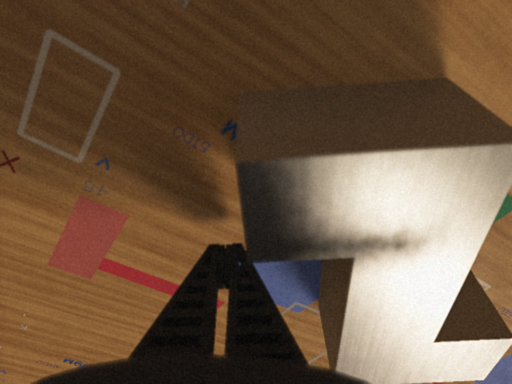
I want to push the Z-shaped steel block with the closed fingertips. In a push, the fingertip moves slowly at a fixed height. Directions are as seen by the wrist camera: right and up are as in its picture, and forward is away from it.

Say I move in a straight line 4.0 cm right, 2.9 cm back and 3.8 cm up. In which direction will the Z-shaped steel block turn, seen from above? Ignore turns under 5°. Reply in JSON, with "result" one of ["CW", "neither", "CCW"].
{"result": "CW"}
